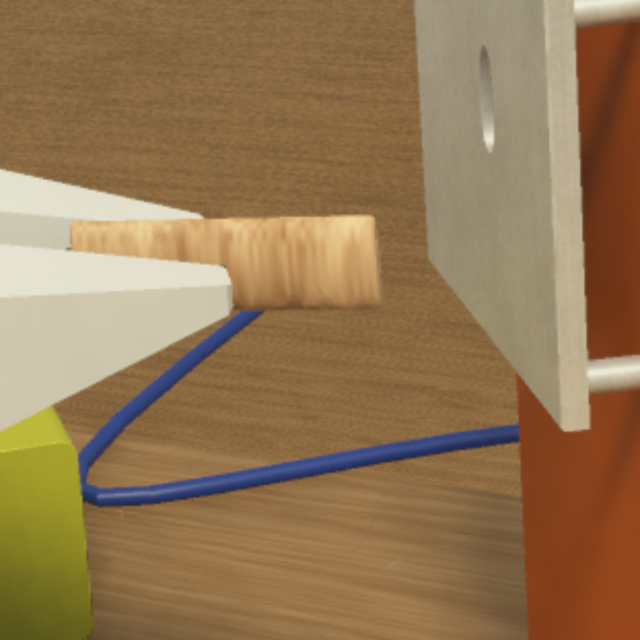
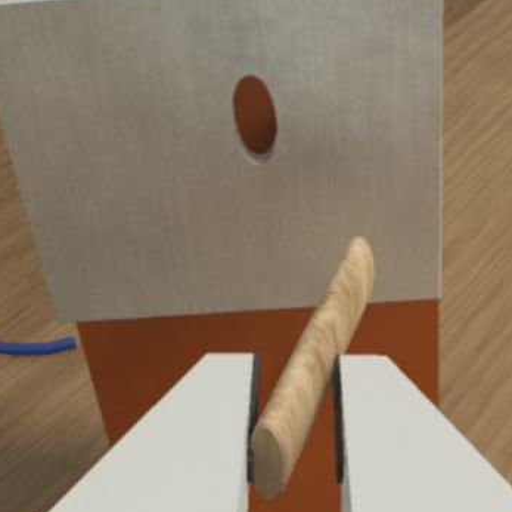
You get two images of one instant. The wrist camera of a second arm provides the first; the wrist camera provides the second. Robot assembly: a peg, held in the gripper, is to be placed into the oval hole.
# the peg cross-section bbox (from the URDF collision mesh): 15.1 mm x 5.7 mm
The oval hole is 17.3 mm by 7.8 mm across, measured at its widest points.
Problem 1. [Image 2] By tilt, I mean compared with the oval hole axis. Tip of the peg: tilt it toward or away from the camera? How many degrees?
Away, 2°

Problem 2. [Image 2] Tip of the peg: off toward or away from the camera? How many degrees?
Toward, 2°

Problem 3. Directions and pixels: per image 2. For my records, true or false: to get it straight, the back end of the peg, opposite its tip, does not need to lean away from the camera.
True

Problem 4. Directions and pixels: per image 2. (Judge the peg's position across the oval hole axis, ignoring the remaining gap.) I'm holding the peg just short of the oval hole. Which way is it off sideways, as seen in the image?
Right.

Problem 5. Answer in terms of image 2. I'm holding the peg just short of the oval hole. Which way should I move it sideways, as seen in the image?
Left.

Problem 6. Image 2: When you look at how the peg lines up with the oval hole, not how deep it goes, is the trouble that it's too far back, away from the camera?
Yes

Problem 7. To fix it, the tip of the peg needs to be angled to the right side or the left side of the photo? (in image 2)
It needs to be angled to the left side.

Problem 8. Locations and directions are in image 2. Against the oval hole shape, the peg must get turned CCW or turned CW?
CCW

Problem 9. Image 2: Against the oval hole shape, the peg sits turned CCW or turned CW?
CW
